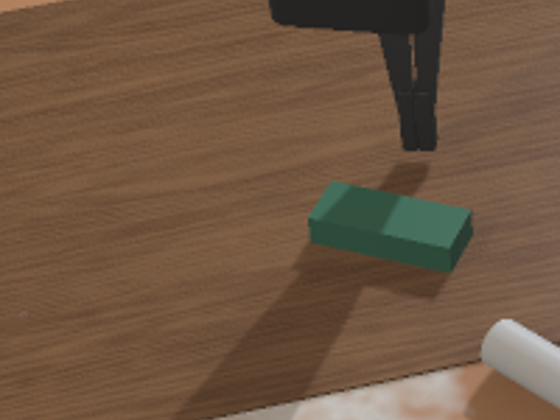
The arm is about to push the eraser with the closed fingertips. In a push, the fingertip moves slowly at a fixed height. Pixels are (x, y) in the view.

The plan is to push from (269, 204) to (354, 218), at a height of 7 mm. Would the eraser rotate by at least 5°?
No
